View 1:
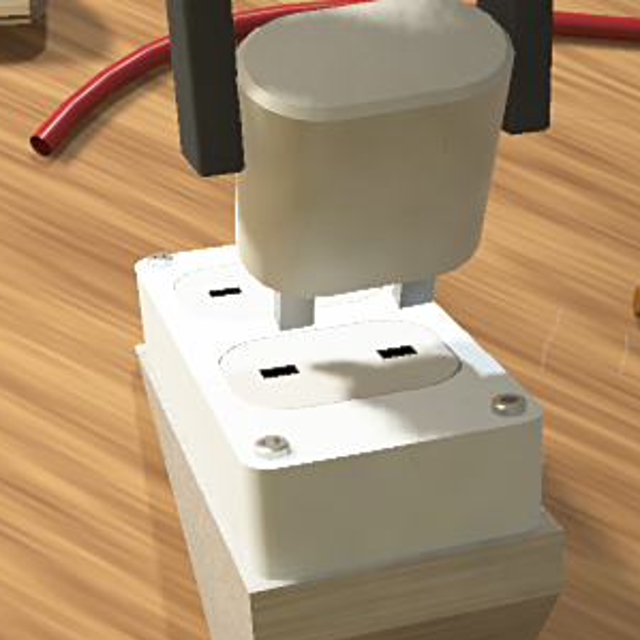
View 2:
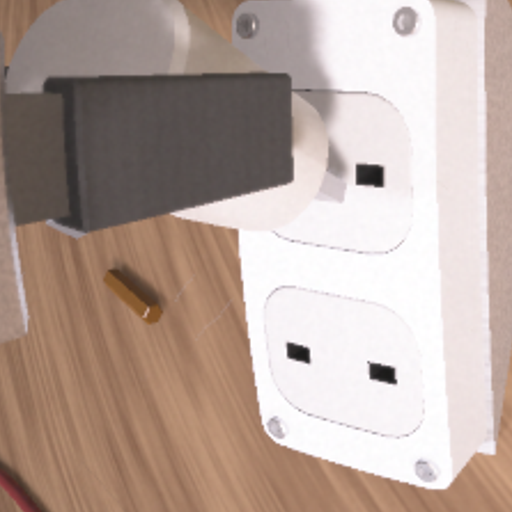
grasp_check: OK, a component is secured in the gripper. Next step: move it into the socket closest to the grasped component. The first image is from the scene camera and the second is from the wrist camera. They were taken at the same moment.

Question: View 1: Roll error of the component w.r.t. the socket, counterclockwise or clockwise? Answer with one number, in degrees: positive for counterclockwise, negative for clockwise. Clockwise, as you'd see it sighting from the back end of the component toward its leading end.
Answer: 0

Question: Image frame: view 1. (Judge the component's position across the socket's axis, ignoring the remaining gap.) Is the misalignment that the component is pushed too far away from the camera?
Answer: Yes

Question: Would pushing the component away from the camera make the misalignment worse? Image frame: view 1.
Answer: Yes

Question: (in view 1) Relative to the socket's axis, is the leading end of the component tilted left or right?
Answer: Left

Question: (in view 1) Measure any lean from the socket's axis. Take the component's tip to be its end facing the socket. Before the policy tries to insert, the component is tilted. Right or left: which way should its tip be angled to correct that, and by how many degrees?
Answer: Right, 5 degrees

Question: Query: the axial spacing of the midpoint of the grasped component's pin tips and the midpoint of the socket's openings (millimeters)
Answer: 8.1

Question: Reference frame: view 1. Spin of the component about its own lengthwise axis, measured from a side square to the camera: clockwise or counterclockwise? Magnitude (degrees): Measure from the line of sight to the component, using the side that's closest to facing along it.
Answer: 21° counterclockwise

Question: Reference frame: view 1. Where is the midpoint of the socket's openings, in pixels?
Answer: (338, 361)

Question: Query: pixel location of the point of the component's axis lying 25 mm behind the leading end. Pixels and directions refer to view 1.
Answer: (362, 206)

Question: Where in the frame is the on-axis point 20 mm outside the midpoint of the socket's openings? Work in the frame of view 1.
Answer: (333, 254)

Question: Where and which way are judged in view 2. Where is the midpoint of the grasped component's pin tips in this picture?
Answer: (286, 186)

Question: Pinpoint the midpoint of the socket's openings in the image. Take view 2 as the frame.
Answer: (324, 170)

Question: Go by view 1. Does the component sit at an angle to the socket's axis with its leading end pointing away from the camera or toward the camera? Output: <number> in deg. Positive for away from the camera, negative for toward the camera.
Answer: 25

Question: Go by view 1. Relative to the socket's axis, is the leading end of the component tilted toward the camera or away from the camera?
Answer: Away

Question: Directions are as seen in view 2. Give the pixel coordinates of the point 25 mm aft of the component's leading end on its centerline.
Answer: (207, 144)

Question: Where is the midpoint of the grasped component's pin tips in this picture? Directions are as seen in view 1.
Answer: (353, 311)

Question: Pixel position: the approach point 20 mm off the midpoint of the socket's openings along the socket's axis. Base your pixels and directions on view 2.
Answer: (261, 186)

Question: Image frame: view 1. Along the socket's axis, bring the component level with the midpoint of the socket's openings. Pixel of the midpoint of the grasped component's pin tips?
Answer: (354, 353)

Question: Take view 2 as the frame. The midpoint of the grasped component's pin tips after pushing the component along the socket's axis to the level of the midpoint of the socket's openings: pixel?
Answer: (310, 180)

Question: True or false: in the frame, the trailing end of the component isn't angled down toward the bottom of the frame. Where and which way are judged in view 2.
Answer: True

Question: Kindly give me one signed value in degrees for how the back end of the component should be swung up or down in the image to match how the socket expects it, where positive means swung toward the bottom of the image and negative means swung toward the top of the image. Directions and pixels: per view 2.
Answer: +24°

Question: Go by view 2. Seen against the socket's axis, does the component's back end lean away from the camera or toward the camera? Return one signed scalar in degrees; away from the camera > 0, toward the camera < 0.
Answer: -10
